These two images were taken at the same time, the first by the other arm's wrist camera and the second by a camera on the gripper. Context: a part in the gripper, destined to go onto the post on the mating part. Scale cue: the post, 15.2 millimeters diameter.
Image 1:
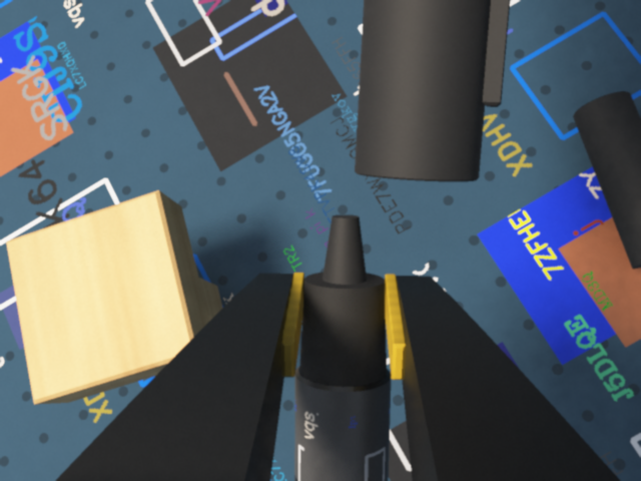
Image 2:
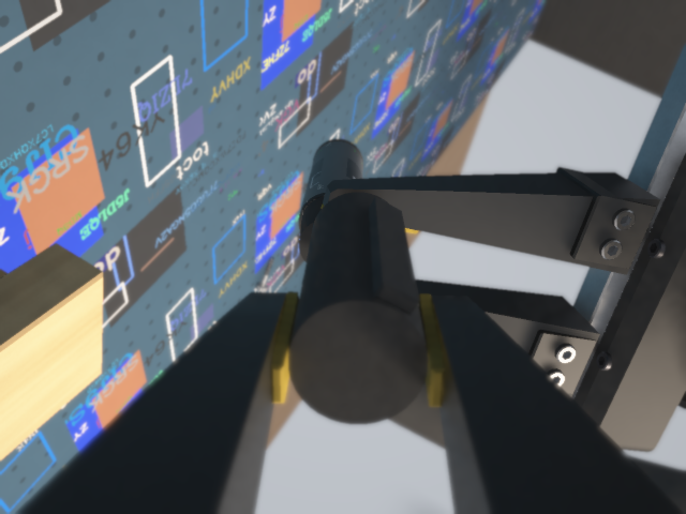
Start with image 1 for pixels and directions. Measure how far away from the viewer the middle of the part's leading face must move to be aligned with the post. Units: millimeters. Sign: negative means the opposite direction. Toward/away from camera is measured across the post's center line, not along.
4.3
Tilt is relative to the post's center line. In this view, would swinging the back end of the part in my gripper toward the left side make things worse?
No
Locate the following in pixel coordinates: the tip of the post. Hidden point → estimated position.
[345, 216]
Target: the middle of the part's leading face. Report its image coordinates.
[415, 176]
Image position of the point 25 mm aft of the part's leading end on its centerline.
[427, 11]
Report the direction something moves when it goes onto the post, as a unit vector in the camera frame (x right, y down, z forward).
[-0.01, 0.99, 0.17]
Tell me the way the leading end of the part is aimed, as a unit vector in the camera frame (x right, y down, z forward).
[-0.05, 0.98, 0.17]
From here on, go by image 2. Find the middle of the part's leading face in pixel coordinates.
[357, 235]
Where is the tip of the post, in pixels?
[324, 263]
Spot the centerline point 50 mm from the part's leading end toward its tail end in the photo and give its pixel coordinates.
[358, 344]
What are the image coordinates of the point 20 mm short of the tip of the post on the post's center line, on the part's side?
[319, 301]
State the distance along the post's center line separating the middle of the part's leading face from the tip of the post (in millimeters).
7.2 mm
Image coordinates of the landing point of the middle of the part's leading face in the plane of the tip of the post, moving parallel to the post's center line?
[358, 224]
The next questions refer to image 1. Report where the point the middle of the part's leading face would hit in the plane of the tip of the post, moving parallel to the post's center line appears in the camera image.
[414, 221]
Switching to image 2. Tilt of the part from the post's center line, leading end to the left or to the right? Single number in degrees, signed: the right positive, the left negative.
-0.4
